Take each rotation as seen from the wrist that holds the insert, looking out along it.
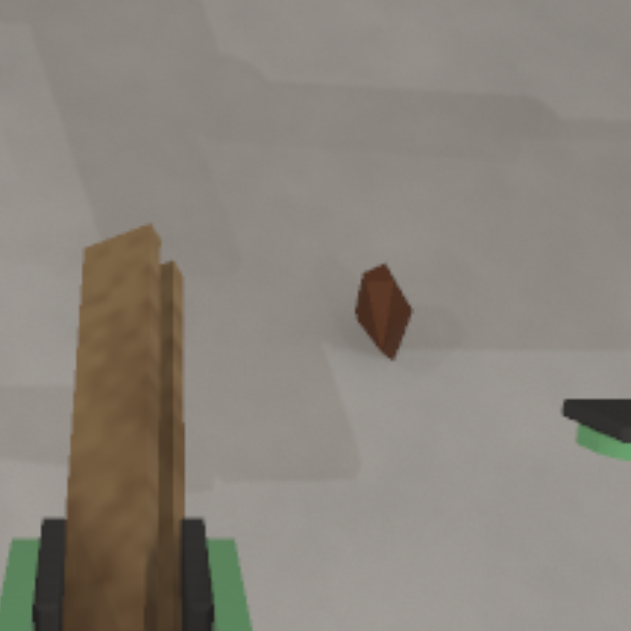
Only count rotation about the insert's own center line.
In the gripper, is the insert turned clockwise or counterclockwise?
counterclockwise
